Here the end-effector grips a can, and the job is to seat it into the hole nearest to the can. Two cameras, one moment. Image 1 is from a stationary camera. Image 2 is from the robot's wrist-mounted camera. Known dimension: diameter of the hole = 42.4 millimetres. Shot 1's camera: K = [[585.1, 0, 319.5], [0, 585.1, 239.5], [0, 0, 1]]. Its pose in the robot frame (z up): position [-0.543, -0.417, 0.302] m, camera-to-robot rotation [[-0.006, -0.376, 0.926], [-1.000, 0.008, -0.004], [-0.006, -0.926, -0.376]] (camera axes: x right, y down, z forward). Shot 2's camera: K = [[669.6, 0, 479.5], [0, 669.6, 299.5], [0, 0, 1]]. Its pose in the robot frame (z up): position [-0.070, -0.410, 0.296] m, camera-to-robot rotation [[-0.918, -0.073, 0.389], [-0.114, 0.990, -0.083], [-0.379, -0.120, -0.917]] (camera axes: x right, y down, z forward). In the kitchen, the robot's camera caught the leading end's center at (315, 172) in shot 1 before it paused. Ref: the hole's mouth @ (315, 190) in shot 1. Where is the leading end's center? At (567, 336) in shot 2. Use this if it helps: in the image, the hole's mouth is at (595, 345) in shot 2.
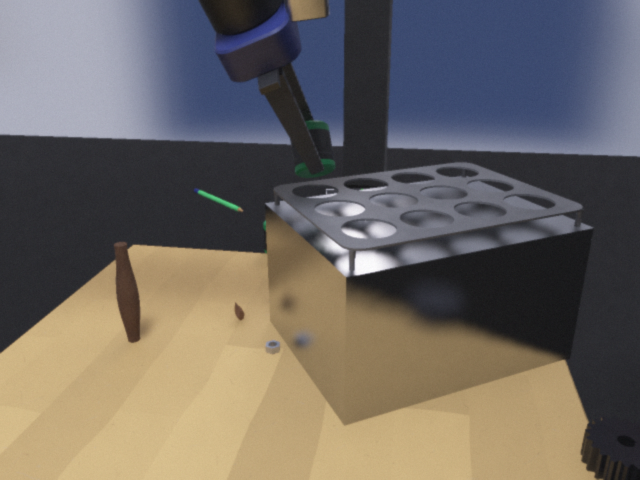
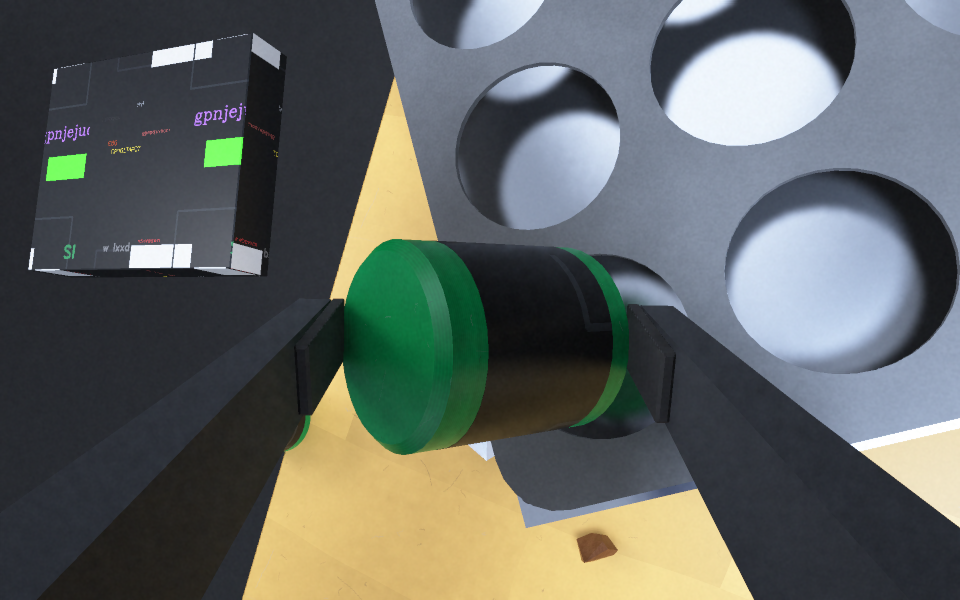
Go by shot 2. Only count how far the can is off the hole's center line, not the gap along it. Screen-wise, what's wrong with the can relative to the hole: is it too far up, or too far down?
It's too far up on the screen.
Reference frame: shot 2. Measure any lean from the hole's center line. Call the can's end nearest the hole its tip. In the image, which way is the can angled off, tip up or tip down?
Tip up
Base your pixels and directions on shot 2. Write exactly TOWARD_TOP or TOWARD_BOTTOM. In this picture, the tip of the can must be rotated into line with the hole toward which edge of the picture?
TOWARD_BOTTOM
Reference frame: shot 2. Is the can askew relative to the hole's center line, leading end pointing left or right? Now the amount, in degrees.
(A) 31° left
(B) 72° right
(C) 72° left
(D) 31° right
D
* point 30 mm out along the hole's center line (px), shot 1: (315, 158)
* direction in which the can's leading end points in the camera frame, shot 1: [0.16, 0.98, -0.15]
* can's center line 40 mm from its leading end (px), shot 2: (397, 346)
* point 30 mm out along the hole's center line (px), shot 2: (560, 335)
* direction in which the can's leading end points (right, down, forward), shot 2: [0.81, -0.01, 0.59]
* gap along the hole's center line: 17 mm
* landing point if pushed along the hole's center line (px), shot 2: (586, 341)
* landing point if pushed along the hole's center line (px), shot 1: (316, 190)
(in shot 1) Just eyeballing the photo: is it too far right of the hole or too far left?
It's too far right.
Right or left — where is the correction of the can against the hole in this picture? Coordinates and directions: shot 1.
Left
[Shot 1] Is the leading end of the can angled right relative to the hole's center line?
yes
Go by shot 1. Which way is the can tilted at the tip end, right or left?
Right
